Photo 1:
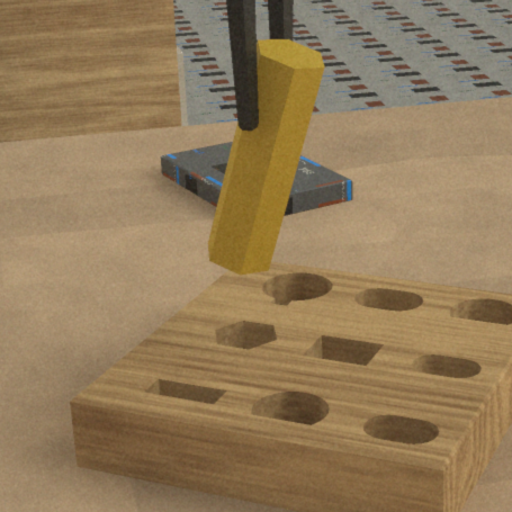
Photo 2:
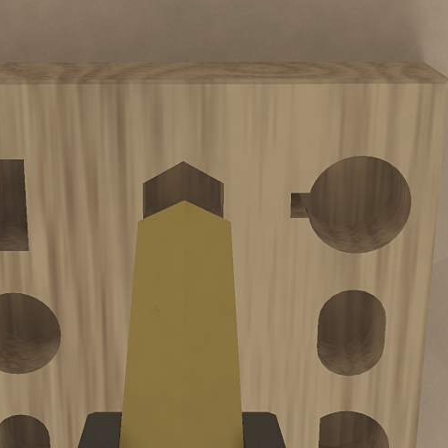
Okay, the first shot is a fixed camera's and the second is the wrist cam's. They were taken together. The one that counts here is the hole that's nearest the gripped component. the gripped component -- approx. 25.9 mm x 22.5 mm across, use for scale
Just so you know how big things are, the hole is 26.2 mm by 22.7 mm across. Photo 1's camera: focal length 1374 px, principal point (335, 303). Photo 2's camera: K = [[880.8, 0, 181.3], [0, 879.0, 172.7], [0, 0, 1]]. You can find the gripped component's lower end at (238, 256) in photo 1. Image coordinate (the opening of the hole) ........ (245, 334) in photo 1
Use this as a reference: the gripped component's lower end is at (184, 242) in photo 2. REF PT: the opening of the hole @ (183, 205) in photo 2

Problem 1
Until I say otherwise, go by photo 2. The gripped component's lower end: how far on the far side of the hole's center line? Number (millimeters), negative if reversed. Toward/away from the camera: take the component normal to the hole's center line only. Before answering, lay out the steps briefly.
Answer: Photo 2: tip at (184, 242), hole at (183, 205)
Photo 1: tip at (238, 256), hole at (245, 334)
Let g be the gap along the axis, d the offset away from photo 2's camera, and s the offset to the right in photo 2
s ≈ 0.2 mm
In photo 2 it looks 9.0 mm out along the axis: 0.33 g + 0.94 d = 9.0
In photo 1 it looks 29.1 mm out along the axis: 0.91 g - 0.19 d + 0.38 s = 29.1
Solving: g = 31.6 mm, d = -1.5 mm
Answer: -1.5
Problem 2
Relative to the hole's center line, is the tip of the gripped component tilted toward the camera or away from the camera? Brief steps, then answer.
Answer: If it were straight, the gripped component would be seen about 22° from end-on
It's seen about 39° from end-on
Its tail end leans 39 - 22 = 17° away from the camera, so its tip points toward the camera
Answer: Toward
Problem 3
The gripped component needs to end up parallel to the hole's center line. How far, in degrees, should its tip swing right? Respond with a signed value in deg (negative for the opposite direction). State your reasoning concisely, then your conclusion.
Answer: Tip at (184, 242)
50 mm back along its center line: (182, 402)
If it were straight, that would be at (185, 340)
The difference has a component of 3.1 px left
At about 5.12 px/mm, that's 3.1 / 5.12 = 0.6 mm
Its tail end leans asin(0.6 / 50) = 1° that way, so its tip points right
Answer: -1
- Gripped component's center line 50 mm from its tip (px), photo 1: (269, 138)
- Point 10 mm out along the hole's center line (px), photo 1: (244, 310)
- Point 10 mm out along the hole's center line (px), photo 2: (183, 218)
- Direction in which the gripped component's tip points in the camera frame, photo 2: [0.01, -0.57, 0.82]
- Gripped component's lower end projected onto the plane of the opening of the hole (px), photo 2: (184, 200)
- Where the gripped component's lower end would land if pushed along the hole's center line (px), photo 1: (242, 333)
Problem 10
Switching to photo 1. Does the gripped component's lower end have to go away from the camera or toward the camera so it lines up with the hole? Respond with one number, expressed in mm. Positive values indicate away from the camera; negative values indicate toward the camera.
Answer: -0.9
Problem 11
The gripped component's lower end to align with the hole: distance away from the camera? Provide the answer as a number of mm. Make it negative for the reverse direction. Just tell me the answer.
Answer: -0.9
